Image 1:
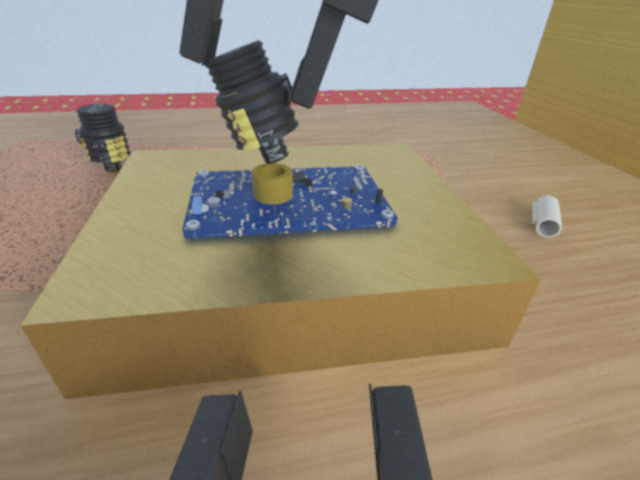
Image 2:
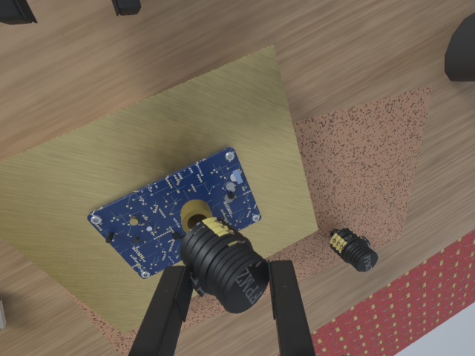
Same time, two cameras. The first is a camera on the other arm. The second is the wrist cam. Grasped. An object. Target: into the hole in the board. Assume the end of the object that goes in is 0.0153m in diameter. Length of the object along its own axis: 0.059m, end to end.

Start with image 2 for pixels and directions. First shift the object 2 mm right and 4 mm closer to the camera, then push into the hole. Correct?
Not yet. Swing the object's back end 20.8 deg left, pivoting on its leading end. Then make that move, and slide it straight in.
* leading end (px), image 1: [277, 157]
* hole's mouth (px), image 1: [272, 171]
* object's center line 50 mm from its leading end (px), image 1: [240, 70]
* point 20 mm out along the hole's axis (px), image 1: [271, 137]
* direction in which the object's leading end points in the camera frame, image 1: [0.32, 0.80, 0.51]
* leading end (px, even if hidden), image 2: [197, 233]
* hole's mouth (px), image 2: [197, 222]
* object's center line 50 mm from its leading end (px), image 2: [239, 276]
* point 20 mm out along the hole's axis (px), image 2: [201, 239]
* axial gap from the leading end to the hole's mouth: 7 mm
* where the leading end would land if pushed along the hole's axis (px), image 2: [196, 228]
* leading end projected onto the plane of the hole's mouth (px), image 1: [277, 168]
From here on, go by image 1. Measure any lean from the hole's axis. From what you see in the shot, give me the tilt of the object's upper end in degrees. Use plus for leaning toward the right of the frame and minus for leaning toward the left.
-20.5°
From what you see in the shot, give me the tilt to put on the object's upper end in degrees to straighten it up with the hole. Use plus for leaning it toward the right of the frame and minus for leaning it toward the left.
20.5°
